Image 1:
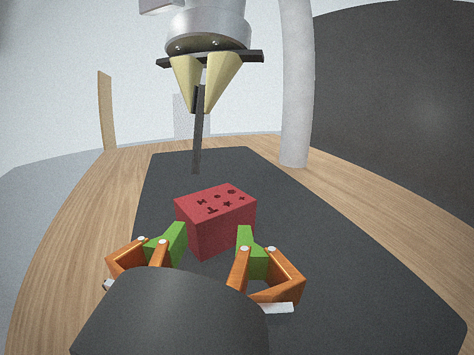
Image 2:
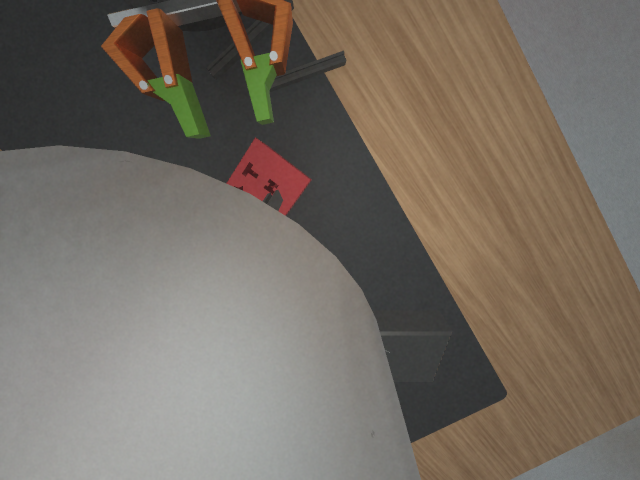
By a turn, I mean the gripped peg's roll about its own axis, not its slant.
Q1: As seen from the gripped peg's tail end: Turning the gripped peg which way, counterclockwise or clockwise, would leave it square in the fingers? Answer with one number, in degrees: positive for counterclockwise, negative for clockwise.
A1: -21

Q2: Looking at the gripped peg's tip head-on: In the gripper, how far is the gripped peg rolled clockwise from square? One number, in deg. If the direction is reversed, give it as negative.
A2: 21
